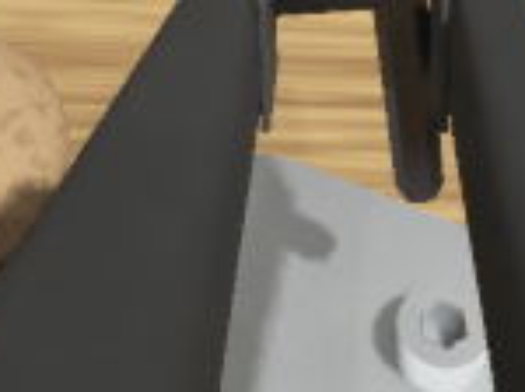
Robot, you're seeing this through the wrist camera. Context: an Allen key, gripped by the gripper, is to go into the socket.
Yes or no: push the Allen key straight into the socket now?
No. Swing the Allen key's top 8° right, pivoting on its leading end. Roll it 24° clockwise, as seen from its top. Move the Allen key 5.5 mm right and 6.1 mm towards the camera. Then push it straight in.
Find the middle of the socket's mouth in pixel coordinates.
(444, 324)
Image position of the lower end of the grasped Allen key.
(419, 186)
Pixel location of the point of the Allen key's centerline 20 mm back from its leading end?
(407, 74)
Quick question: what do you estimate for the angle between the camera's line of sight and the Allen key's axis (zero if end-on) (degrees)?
35
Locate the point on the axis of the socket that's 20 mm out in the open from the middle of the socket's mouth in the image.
(461, 240)
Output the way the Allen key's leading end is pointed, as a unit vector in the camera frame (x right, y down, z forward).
[0.13, 0.67, 0.73]
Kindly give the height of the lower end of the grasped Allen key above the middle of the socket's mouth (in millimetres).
19.7
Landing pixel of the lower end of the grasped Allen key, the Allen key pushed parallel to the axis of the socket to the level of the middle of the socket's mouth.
(407, 271)
